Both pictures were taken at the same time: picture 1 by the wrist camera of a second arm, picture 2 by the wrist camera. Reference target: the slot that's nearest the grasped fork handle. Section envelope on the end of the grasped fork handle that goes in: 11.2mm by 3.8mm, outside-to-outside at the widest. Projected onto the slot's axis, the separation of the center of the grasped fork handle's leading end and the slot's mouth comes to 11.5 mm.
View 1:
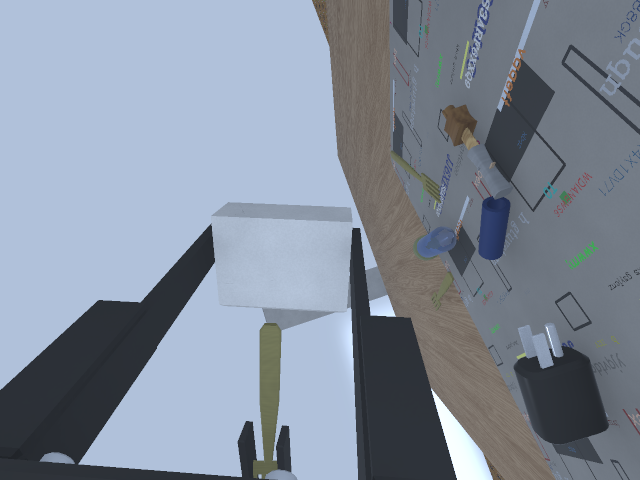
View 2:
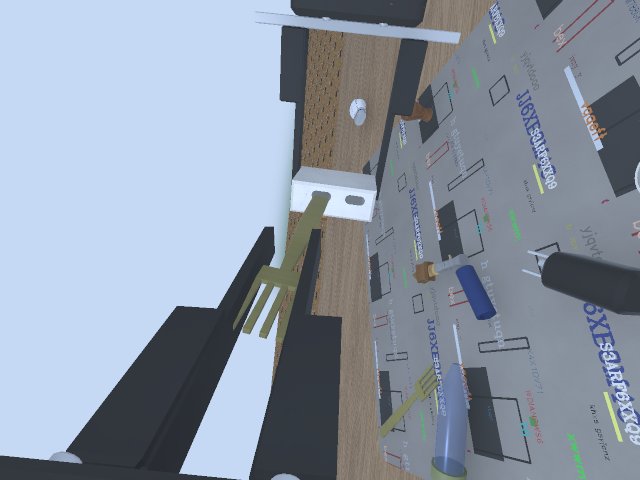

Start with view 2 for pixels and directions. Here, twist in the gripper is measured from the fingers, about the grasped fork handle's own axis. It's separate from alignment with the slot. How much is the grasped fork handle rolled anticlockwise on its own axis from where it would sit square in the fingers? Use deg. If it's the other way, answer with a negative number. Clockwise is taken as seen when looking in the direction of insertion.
-10

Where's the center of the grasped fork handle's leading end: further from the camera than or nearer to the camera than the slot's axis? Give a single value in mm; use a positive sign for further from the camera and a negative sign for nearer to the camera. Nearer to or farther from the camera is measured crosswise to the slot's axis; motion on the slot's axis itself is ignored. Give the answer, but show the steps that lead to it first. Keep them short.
View 2: leading end at (321, 197), slot at (321, 195)
View 1: leading end at (270, 324), slot at (268, 301)
Let g be the gap along the axis, d the offset away from view 2's camera, and s the offset to the right in view 2
s ≈ 0.5 mm
In view 2 it looks 0.8 mm out along the axis: 0.32 g + 0.95 d = 0.8
In view 1 it looks 11.4 mm out along the axis: 0.85 g - 0.52 d - 0.01 s = 11.4
Solving: g = 11.6 mm, d = -3.0 mm
Answer: -3.0

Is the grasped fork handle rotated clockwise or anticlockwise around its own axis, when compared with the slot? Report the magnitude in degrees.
clockwise, 5 degrees

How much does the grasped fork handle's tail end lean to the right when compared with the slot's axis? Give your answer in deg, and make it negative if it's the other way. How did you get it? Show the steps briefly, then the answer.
Leading end at (321, 197)
50 mm back along its center line: (307, 224)
If it were straight, that would be at (311, 225)
The difference has a component of 3.5 px to the left
At about 1.82 px/mm, that's 3.5 / 1.82 = 1.9 mm
Its tail end leans asin(1.9 / 50) = 2° that way, so its leading end points to the right
Answer: -2

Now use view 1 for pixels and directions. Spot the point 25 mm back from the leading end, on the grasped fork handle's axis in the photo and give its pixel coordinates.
(270, 363)

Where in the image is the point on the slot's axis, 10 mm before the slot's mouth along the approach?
(269, 318)

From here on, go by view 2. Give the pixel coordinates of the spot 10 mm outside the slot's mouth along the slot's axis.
(319, 200)

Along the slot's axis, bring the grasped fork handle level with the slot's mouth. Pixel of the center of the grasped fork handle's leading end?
(323, 192)

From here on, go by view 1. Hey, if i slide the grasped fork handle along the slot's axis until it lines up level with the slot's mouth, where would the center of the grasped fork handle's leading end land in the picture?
(270, 304)

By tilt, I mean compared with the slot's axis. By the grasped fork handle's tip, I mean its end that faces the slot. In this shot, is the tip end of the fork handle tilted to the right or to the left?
It's tilted to the right.

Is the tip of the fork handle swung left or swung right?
It's swung right.
